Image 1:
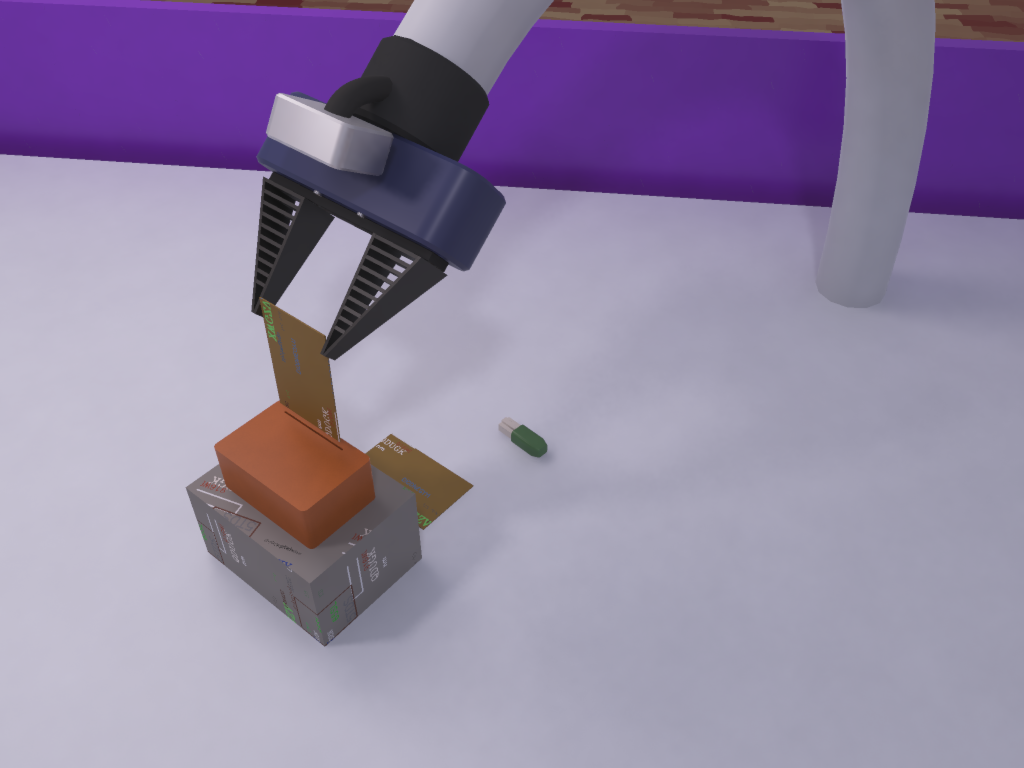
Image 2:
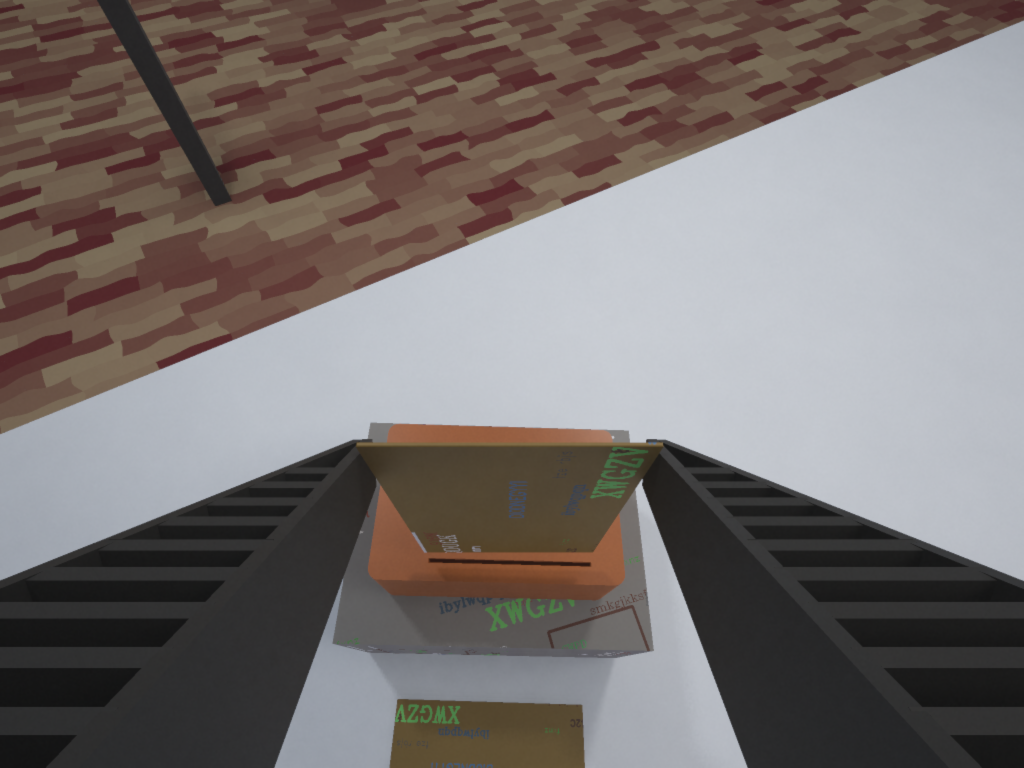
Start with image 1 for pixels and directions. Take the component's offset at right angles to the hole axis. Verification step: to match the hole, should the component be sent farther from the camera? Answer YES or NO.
YES

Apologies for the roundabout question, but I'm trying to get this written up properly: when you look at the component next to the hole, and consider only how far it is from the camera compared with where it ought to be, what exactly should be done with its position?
Move it farther from the camera

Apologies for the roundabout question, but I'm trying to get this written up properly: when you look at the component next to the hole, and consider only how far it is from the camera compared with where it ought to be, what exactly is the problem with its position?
It's too close to the camera

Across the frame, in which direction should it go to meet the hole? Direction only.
right
